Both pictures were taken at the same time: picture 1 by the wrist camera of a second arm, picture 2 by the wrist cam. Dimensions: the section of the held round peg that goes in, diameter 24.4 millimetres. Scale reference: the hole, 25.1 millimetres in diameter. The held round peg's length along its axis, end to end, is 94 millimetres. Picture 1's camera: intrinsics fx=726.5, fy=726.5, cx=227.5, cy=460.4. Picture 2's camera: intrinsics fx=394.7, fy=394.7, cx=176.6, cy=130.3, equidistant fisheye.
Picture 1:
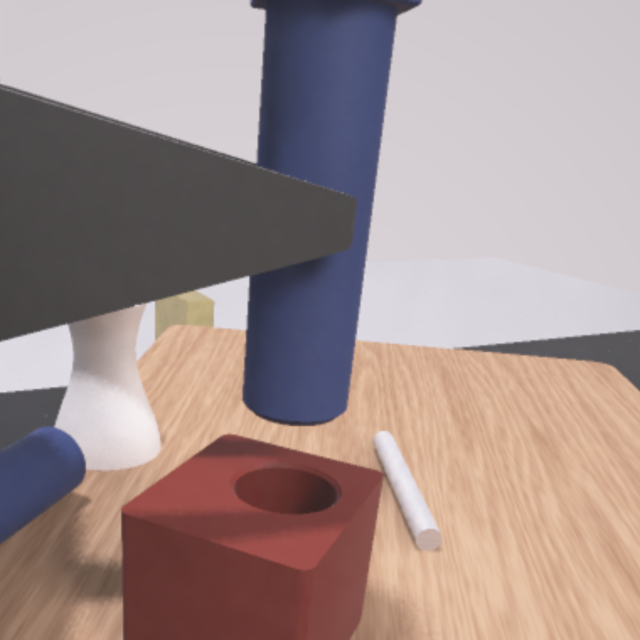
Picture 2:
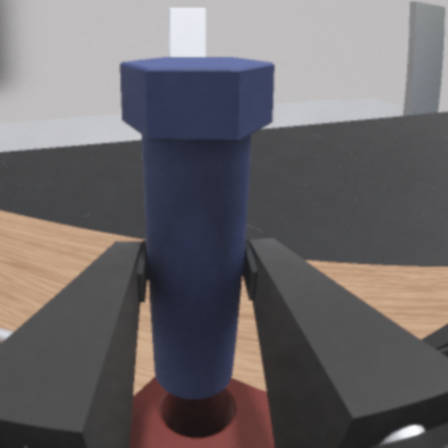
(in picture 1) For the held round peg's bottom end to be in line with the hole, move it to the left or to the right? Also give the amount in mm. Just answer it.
Left, 0.1 mm

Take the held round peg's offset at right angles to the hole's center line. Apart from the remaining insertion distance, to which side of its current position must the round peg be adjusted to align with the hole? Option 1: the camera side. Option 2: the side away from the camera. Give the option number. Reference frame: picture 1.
1

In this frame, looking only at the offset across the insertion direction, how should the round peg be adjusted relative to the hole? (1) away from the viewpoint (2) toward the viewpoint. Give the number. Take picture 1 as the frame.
2

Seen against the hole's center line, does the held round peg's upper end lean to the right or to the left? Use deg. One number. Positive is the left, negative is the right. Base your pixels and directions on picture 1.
0
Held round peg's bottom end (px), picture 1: (293, 409)
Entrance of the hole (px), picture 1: (285, 486)
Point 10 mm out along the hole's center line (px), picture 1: (289, 448)
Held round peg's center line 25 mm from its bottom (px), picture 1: (303, 302)
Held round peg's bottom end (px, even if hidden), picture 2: (193, 373)
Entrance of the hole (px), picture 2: (197, 407)
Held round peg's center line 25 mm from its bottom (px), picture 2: (194, 316)
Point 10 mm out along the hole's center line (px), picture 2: (197, 391)
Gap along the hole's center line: 19.4 mm
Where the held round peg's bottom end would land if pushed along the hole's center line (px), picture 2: (192, 406)
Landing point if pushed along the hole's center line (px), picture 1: (286, 483)

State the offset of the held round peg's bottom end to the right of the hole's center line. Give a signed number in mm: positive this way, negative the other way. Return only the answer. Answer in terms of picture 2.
-1.5

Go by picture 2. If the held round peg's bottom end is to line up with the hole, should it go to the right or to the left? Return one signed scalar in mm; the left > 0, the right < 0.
-1.5

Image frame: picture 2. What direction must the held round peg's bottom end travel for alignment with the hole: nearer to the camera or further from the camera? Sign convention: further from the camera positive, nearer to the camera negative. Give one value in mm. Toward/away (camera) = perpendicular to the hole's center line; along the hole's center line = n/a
-0.5

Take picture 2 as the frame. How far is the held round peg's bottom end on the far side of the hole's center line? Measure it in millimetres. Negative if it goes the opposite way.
0.5
